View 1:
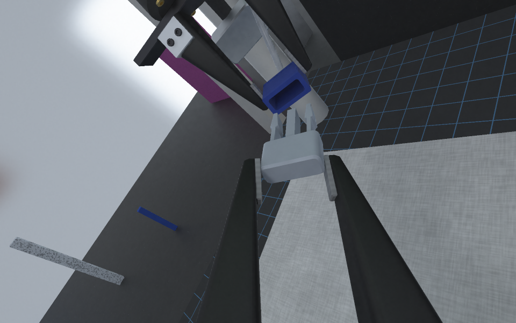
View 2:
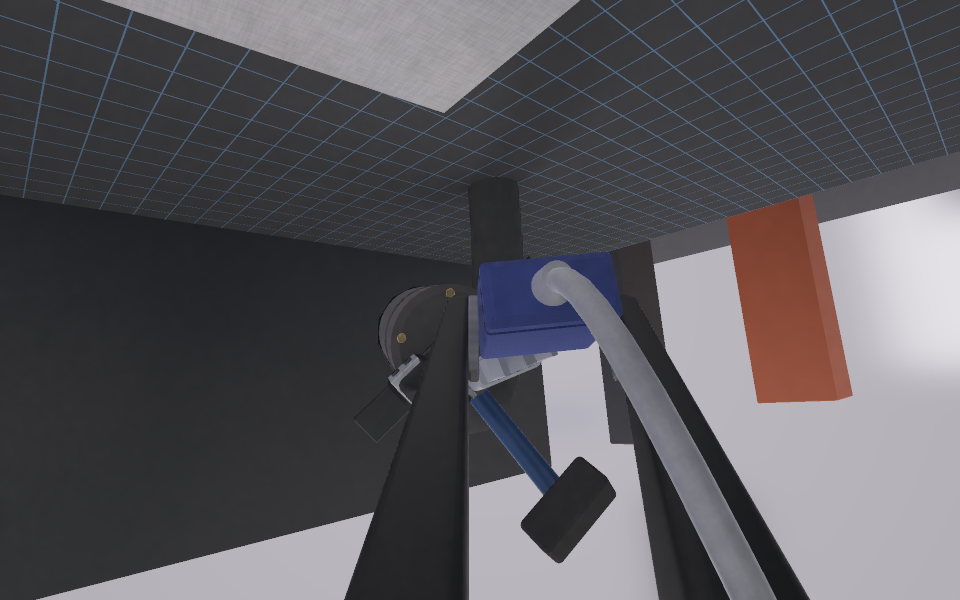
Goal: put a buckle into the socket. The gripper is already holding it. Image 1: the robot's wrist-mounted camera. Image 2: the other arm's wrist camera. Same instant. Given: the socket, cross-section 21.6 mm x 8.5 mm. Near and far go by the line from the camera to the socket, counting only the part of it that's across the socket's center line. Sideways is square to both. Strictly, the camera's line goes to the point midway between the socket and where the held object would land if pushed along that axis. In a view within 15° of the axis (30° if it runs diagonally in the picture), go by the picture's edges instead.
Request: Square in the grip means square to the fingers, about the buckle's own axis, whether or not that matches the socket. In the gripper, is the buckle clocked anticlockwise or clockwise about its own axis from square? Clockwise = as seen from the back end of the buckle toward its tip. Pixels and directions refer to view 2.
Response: anticlockwise

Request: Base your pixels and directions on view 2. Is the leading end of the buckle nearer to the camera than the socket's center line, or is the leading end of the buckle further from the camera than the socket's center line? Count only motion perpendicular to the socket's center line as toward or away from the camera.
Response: further

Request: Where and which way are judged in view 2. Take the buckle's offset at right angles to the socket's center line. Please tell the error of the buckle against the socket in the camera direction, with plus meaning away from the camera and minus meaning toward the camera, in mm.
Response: +2 mm

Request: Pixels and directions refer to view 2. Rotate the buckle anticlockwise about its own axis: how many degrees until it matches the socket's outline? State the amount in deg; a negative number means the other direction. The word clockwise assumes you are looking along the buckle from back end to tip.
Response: +16.9

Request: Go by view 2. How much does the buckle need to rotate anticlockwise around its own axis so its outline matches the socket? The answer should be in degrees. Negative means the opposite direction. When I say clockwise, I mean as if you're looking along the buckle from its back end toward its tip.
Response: +16.9

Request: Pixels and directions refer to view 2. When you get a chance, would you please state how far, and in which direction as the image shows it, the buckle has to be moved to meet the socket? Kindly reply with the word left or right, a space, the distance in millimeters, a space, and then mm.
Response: left 2 mm

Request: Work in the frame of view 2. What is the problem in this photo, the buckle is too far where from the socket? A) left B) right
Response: B
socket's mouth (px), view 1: (286, 95)
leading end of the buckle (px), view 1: (294, 114)
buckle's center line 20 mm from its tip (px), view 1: (292, 141)
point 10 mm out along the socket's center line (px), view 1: (287, 101)
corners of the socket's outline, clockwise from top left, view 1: (267, 100), (297, 78), (305, 89), (276, 111)
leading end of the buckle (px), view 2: (527, 353)
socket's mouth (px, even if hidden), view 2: (532, 326)
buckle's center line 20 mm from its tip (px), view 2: (508, 361)
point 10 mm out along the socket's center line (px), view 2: (527, 336)
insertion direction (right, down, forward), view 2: [0.04, -0.32, -0.95]
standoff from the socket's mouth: 3.2 cm
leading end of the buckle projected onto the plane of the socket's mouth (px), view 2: (543, 325)
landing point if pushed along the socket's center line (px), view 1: (290, 92)

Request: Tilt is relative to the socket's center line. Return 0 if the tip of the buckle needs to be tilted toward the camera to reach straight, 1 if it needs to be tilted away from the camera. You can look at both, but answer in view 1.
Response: 1

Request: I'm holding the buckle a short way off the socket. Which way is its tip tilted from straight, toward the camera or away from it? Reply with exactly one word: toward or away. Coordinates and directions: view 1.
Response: toward
